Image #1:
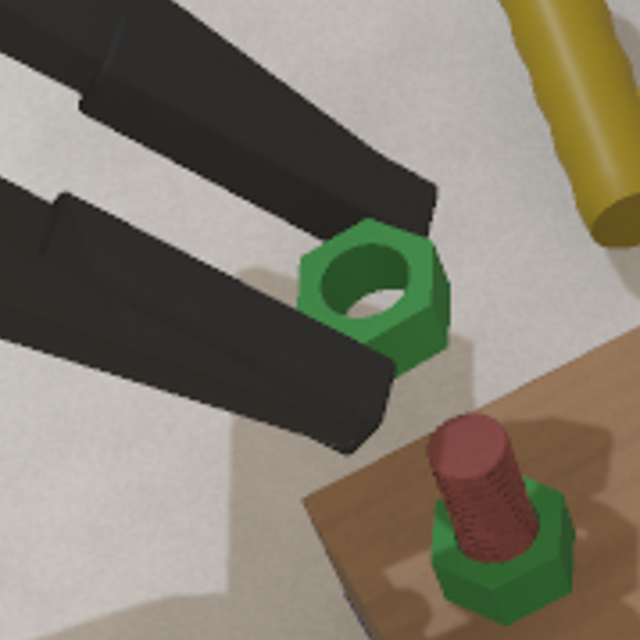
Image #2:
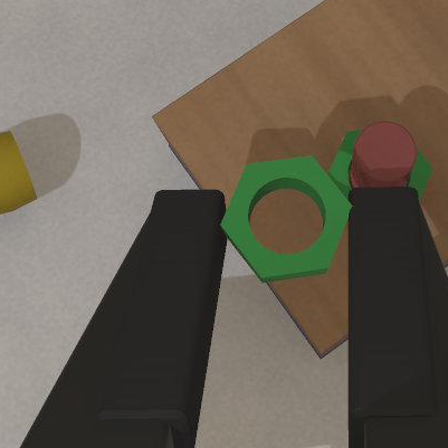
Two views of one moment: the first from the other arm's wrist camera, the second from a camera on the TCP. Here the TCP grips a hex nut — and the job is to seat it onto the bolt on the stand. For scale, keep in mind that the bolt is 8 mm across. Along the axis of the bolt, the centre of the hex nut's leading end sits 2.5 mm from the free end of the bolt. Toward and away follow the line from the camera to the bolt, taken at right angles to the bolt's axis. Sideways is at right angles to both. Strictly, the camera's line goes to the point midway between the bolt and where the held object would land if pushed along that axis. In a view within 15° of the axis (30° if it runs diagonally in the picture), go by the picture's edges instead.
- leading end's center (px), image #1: (385, 325)
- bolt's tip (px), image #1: (466, 444)
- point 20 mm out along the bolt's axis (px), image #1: (415, 303)
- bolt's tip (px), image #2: (385, 150)
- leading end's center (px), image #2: (286, 224)
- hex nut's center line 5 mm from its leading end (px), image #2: (286, 218)
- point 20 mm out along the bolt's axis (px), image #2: (398, 105)
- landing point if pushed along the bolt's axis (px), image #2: (287, 227)
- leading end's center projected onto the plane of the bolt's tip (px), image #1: (391, 342)
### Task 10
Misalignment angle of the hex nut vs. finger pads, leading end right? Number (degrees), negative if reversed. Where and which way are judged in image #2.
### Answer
-5
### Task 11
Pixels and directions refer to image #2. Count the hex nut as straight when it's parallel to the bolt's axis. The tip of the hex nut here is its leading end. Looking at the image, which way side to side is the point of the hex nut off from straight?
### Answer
Left
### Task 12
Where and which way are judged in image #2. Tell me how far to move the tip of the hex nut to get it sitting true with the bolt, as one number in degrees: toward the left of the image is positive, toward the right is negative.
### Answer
-3°
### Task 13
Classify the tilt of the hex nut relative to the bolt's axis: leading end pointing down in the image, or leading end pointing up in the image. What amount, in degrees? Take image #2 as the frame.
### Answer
up, 1°
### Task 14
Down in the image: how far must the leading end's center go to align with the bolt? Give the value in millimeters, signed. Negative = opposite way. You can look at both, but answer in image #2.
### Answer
-9.6
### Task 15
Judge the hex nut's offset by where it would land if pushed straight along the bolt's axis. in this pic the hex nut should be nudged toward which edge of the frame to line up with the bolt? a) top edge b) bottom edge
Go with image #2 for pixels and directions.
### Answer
a
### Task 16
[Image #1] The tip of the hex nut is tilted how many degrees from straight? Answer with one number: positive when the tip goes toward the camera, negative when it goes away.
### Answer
-2°
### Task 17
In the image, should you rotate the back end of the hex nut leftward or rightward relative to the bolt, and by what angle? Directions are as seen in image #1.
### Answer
Rightward, 2°
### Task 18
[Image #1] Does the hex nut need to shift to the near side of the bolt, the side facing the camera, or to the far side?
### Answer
near
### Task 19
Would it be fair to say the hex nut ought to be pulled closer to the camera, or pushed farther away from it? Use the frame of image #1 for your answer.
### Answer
pulled
